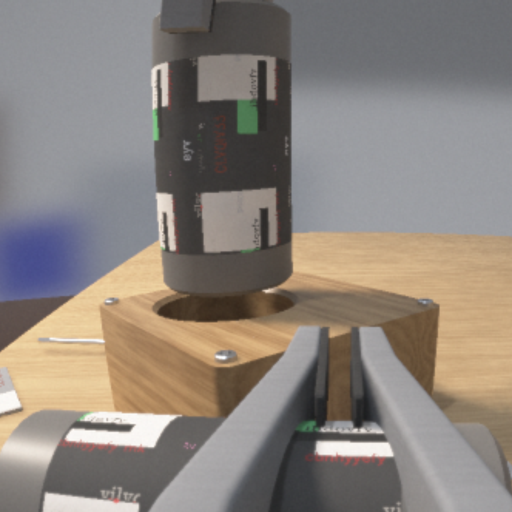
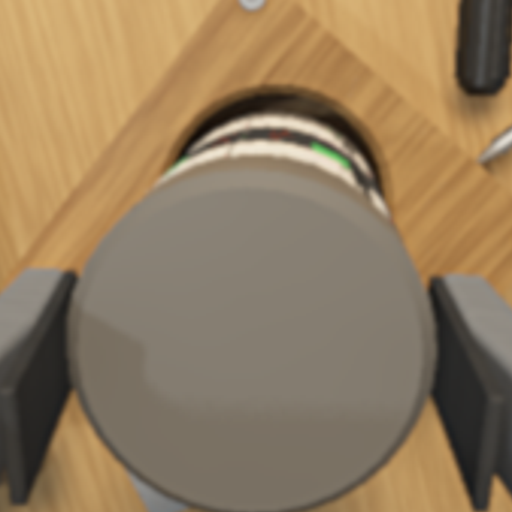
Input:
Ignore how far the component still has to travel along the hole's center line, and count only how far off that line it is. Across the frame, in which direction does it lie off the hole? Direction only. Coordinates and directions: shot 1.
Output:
right
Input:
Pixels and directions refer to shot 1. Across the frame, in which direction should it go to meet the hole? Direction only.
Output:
left
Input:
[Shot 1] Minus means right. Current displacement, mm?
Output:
-1.7 mm
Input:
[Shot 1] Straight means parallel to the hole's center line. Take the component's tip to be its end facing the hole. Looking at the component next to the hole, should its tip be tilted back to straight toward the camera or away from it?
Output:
Its tip should be tilted back toward the camera.
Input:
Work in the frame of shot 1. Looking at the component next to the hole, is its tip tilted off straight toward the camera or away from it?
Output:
Its tip is tilted off away from the camera.
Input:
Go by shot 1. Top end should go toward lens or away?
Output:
away
